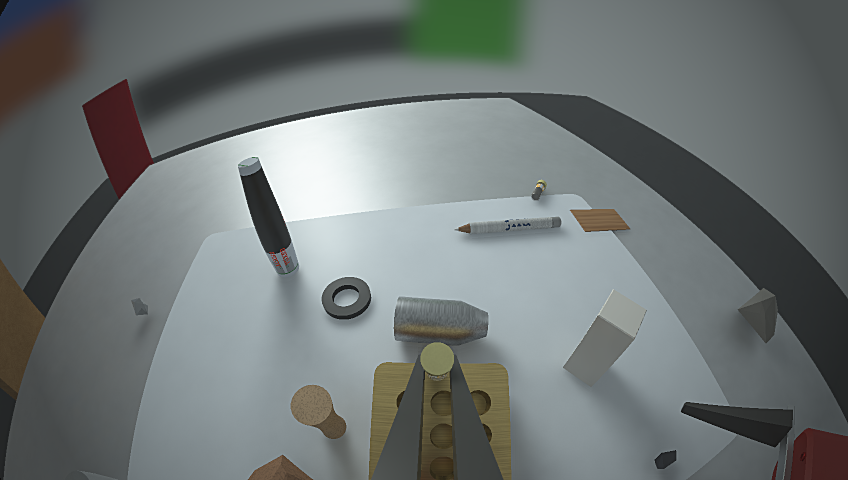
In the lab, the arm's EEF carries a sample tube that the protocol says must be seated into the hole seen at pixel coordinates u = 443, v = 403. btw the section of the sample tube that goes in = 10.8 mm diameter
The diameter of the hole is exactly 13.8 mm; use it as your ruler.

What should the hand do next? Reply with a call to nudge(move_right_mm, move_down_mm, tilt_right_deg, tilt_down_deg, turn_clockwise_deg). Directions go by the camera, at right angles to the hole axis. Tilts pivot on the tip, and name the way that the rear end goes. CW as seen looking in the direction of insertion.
nudge(3.4, 16.2, 0, -3, 0)

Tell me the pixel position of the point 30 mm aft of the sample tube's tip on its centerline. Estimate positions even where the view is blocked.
[437, 361]

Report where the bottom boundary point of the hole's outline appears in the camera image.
[443, 416]

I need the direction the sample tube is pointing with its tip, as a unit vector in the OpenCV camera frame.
[0.00, 0.50, 0.86]

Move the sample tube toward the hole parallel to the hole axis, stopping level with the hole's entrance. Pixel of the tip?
[437, 373]
